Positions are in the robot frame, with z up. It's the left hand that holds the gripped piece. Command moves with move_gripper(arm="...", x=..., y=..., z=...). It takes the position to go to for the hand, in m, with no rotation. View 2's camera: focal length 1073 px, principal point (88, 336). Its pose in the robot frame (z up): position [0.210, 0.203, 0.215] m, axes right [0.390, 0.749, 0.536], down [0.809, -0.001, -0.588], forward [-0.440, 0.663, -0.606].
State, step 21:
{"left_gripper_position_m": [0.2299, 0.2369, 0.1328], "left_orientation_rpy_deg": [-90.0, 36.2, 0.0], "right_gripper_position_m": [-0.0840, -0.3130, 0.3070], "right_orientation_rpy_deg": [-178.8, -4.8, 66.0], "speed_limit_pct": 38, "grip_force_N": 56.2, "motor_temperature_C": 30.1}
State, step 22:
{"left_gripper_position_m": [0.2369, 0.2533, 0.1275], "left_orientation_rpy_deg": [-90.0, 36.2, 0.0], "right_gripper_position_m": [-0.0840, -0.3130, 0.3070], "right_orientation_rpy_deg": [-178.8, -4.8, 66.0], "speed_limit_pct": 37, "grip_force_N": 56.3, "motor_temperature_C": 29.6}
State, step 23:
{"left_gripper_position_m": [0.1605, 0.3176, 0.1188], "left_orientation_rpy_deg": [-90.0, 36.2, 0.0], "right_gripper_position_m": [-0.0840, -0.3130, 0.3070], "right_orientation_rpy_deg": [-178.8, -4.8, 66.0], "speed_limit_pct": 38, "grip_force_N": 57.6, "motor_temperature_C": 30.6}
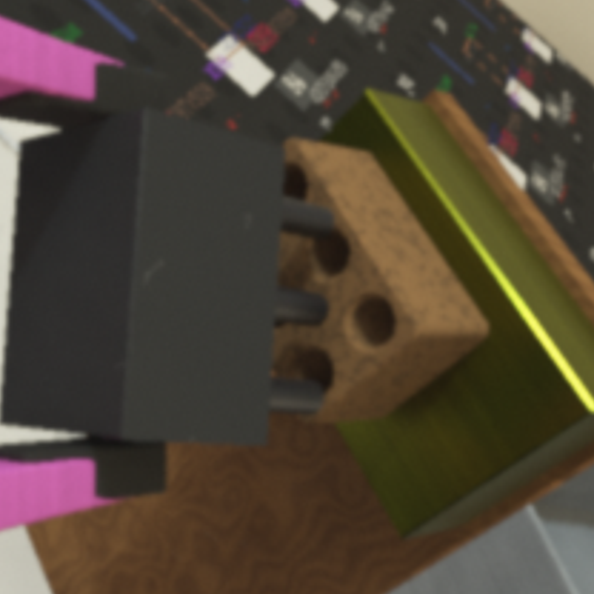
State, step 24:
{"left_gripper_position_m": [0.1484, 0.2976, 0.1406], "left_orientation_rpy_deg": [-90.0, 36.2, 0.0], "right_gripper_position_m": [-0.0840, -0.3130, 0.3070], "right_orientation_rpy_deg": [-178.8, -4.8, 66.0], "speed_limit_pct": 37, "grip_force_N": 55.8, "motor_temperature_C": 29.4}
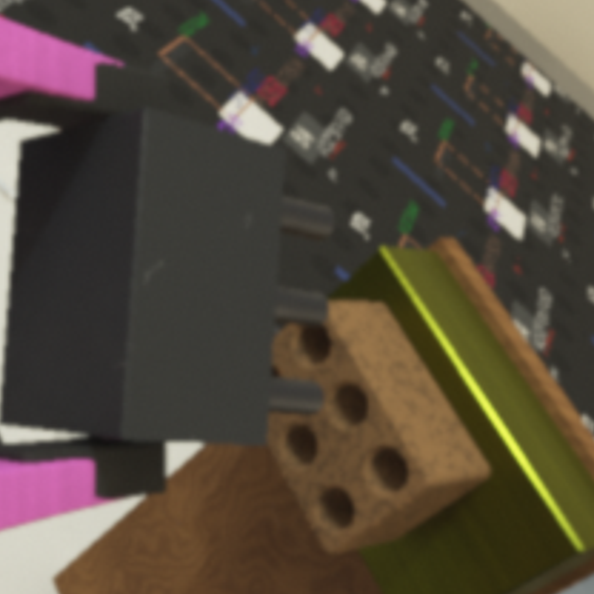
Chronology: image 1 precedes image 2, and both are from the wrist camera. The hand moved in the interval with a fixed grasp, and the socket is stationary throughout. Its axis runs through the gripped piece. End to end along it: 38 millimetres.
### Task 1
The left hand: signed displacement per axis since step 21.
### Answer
[-0.0815, 0.0607, 0.0078]
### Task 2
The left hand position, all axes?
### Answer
[0.1484, 0.2976, 0.1406]
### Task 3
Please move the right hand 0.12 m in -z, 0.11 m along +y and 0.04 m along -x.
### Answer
move_gripper(arm="right", x=-0.1240, y=-0.2030, z=0.1870)
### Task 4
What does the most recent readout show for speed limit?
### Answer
37%
